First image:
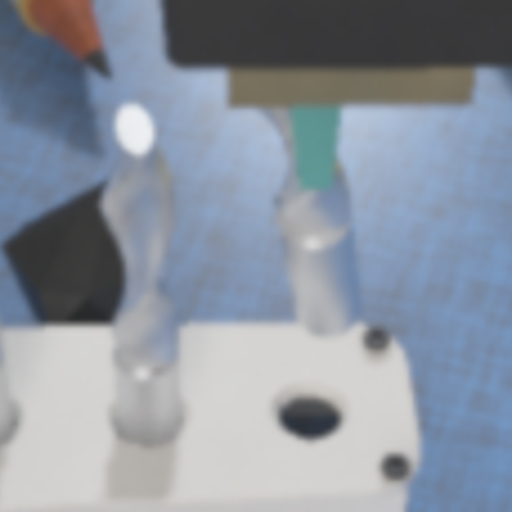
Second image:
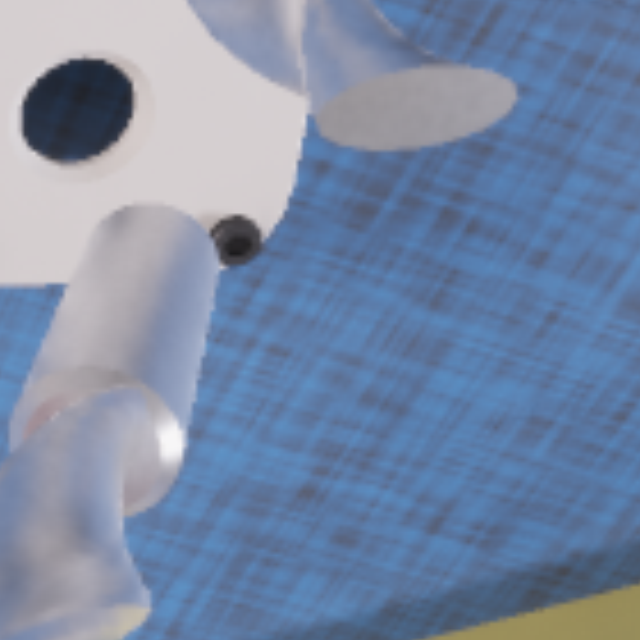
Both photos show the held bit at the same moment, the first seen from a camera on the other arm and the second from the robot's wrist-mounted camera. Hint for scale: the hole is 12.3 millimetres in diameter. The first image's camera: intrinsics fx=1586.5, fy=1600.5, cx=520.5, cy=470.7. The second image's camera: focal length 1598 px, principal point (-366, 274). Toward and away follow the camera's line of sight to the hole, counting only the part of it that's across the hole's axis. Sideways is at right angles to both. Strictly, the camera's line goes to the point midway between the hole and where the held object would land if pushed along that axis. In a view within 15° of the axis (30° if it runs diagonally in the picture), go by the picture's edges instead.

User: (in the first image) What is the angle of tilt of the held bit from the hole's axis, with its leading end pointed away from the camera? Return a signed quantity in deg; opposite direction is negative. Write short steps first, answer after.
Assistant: If it were straight, the held bit would be seen about 45° from end-on
It's seen about 22° from end-on
Its rear end leans 45 - 22 = 23° towards the camera, so its leading end points away from the camera
Answer: 23

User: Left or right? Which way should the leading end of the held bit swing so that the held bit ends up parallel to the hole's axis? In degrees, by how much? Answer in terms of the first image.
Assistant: 5° left

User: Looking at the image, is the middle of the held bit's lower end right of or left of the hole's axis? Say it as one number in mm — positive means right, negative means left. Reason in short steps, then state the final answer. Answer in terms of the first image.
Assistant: Leading end at (328, 310), hole at (310, 411)
Gap along the axis ≈ 26.8 mm
Pushed straight in, it lands at (321, 411)
Its miss has a component of 10.6 px right
Scale that way ≈ 5.37 px/mm
Offset = 10.6 / 5.37 = 2.0 mm
Answer: 2.0
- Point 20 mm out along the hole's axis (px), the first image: (315, 336)
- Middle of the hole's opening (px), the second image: (81, 118)
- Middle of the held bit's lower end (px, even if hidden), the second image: (150, 260)
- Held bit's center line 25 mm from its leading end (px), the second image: (116, 369)
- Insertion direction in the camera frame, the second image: [0.00, -0.49, 0.87]
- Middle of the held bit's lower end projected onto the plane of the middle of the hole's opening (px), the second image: (78, 136)
